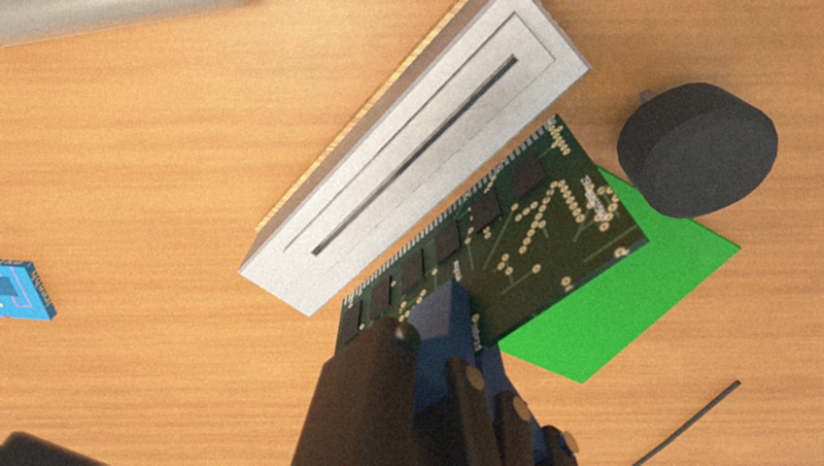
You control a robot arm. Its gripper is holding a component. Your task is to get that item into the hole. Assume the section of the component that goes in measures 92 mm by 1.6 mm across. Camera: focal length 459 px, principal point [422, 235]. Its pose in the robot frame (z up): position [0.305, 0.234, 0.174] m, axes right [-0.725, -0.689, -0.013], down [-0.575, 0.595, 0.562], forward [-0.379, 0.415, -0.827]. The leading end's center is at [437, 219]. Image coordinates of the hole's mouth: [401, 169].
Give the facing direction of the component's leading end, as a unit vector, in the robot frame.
[0.05, 0.01, -1.00]
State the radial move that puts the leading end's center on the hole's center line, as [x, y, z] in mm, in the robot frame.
[16.3, -0.6, 0.0]
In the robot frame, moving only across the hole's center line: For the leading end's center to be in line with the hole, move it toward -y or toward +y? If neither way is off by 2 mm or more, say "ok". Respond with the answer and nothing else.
ok
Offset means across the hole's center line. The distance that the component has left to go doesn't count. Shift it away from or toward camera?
Toward
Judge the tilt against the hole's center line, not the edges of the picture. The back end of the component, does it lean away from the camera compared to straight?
Yes
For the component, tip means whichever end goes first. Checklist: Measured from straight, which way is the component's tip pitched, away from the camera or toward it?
The tip is pitched 2° toward the camera.
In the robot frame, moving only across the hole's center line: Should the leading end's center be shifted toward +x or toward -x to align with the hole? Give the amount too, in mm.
16.3 mm +x
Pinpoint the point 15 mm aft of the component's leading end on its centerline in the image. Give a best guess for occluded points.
[440, 249]
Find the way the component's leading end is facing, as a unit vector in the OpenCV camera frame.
[-0.03, -0.59, 0.81]
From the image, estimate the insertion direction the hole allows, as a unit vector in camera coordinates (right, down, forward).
[0.01, -0.56, 0.83]
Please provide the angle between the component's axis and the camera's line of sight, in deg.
34
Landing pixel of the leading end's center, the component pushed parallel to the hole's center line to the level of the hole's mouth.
[436, 201]
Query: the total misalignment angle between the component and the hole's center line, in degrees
3
